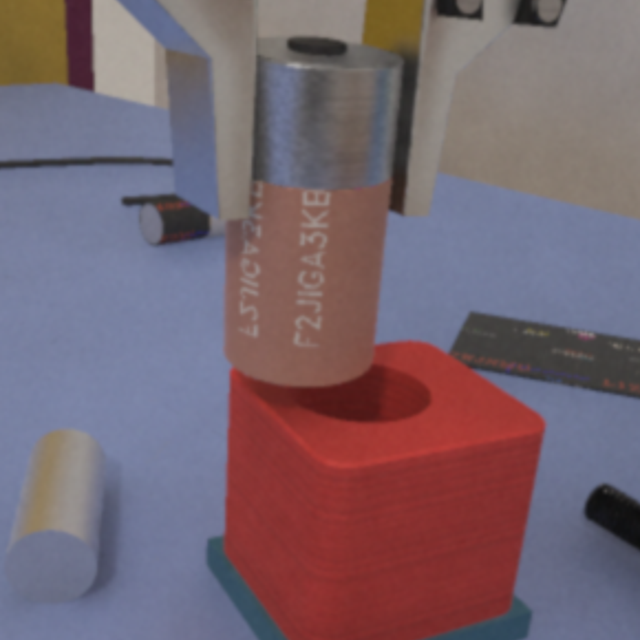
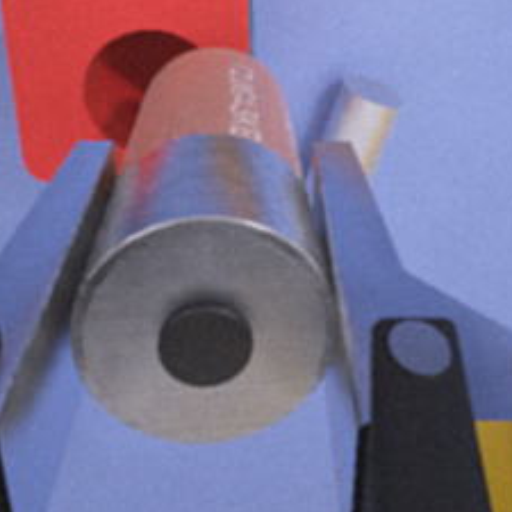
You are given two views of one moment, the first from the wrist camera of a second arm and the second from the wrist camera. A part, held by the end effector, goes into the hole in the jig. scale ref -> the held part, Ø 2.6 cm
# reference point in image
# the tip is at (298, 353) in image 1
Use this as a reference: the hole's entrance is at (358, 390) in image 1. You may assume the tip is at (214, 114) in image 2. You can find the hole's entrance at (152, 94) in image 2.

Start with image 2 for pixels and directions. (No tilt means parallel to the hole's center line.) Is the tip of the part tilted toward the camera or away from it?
away
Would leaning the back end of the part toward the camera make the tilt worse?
Yes
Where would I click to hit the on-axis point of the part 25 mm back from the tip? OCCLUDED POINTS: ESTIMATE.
(211, 192)
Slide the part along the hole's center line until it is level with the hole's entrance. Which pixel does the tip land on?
(217, 93)
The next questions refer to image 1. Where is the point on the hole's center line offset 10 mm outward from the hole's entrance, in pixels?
(363, 339)
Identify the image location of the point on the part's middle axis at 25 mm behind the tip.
(307, 213)
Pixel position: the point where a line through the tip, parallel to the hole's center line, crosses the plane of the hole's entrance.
(295, 398)
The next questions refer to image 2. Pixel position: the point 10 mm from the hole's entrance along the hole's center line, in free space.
(143, 119)
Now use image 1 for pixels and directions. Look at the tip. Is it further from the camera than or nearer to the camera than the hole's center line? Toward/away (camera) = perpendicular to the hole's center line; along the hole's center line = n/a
Nearer
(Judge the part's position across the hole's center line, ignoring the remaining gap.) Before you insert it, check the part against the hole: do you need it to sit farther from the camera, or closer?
Farther
